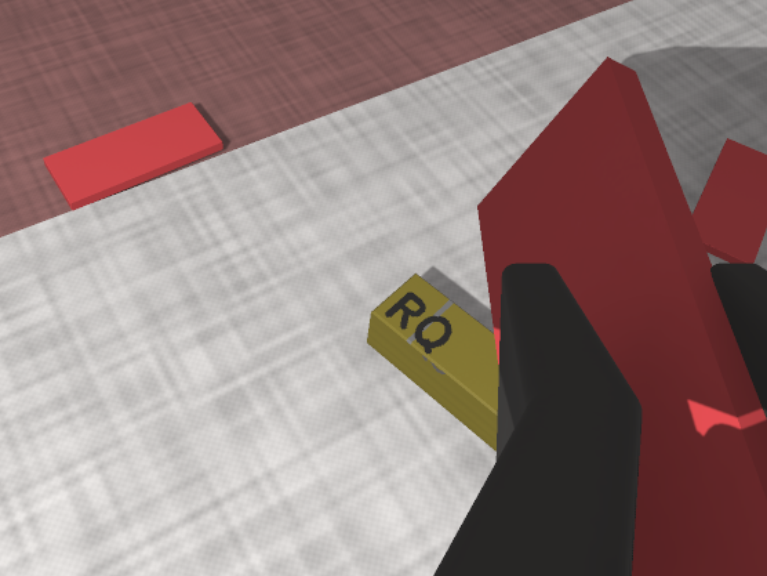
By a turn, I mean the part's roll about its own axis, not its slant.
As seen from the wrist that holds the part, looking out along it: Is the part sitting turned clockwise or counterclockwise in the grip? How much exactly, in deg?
clockwise, 29°
